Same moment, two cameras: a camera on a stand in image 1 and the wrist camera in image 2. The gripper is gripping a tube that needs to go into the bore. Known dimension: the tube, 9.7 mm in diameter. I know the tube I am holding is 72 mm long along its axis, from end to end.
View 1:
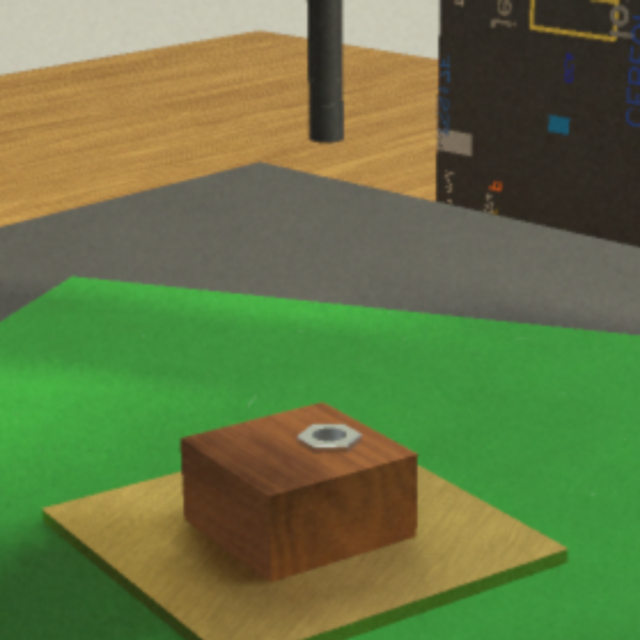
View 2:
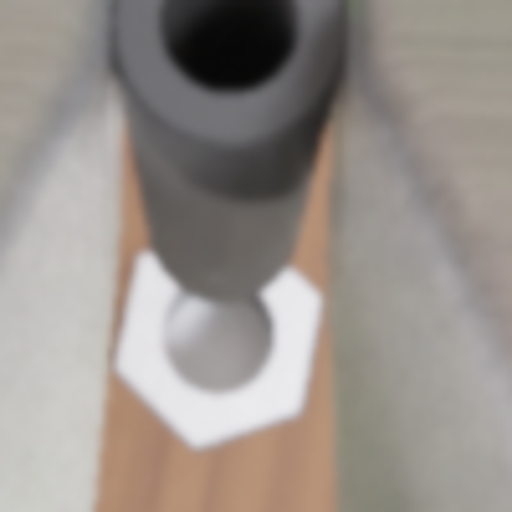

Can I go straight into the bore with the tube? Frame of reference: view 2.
Yes. It's lined up and straight, so push it straight in.
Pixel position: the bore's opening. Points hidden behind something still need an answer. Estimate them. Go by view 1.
(329, 434)
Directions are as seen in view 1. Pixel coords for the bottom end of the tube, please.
(326, 139)
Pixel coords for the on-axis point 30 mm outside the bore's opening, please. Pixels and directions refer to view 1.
(328, 339)
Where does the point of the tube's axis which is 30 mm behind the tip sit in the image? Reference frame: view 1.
(325, 26)
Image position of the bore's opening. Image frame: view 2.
(218, 333)
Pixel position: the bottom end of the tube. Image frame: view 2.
(223, 221)
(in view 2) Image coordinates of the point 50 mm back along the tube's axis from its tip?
(227, 102)
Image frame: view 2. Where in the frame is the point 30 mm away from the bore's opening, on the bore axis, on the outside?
(219, 304)
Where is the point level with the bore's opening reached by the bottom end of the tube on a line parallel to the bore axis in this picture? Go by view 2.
(219, 332)
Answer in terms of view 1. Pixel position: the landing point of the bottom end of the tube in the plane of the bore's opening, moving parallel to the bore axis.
(329, 434)
